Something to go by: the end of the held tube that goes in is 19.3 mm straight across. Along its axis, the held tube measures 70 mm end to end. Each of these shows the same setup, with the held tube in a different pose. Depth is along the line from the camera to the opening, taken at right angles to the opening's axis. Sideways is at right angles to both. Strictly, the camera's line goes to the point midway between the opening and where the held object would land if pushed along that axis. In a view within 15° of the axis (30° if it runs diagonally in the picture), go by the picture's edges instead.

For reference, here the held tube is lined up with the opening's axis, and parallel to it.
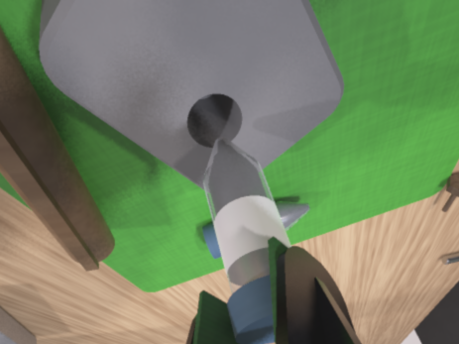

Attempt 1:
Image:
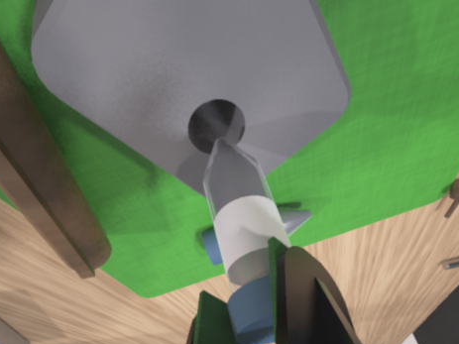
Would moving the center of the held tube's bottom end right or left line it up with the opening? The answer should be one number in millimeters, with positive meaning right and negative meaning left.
0.0
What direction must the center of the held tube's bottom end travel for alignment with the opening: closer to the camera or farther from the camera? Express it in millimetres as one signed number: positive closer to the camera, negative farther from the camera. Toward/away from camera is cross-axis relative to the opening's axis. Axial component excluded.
+2.2
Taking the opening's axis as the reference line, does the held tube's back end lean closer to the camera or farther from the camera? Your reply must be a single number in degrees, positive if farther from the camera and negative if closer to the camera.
0.0

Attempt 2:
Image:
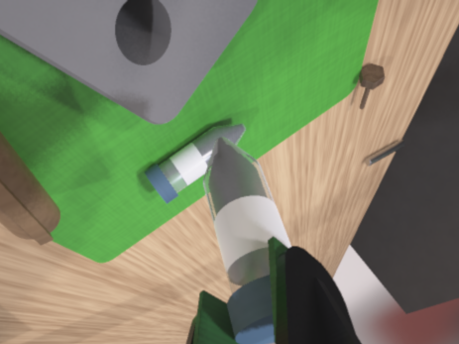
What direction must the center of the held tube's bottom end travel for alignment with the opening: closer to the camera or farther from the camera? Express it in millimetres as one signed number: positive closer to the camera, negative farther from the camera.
+11.8
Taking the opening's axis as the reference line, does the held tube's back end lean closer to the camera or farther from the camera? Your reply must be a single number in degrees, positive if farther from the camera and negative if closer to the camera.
-16.6

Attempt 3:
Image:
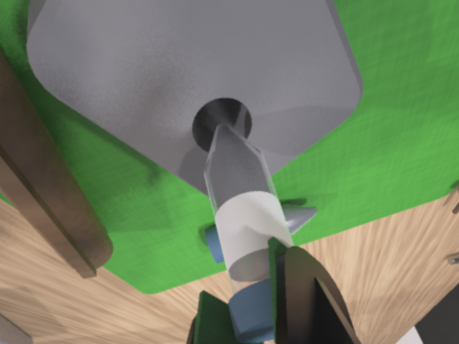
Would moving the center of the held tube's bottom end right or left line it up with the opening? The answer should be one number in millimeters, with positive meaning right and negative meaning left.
-0.1
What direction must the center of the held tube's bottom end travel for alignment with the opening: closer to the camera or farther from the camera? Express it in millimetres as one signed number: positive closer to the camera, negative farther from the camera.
+0.2
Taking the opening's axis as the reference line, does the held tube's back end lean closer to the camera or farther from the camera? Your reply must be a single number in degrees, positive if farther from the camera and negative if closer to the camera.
+2.8

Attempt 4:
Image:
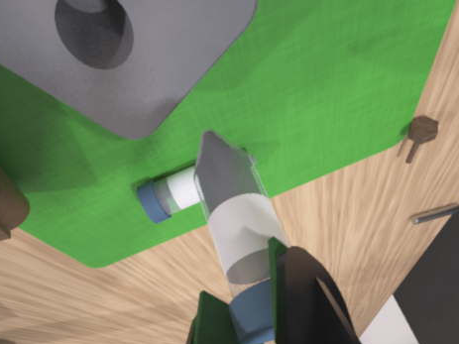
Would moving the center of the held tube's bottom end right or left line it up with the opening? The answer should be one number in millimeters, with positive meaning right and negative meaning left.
-22.6
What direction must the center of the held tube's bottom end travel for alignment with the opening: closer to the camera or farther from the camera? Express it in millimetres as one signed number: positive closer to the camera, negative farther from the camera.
+22.2
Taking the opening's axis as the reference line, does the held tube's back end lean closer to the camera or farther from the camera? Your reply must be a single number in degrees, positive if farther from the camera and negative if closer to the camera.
0.0

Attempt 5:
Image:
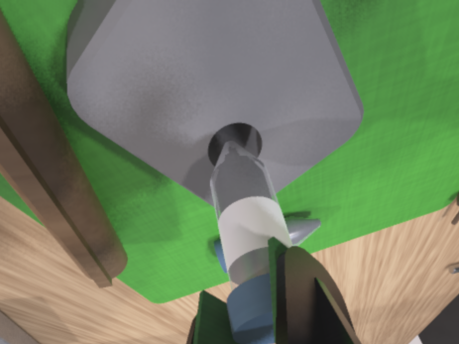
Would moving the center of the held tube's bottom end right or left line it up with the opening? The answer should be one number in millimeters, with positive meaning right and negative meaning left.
+1.4
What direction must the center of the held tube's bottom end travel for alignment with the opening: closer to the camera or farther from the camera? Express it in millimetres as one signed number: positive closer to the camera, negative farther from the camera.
-2.7
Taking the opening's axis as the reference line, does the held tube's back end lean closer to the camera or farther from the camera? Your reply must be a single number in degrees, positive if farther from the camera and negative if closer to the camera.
-2.3

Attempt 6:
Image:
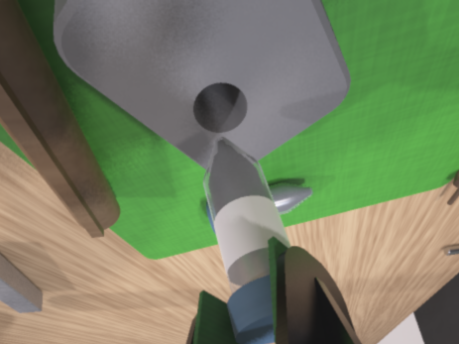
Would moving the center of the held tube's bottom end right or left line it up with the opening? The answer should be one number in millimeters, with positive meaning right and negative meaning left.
+1.8
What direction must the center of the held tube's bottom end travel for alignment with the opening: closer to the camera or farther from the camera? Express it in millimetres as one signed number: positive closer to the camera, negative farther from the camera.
-2.2
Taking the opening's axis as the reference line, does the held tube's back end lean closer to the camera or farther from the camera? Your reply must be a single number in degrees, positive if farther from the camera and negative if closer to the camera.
-5.8
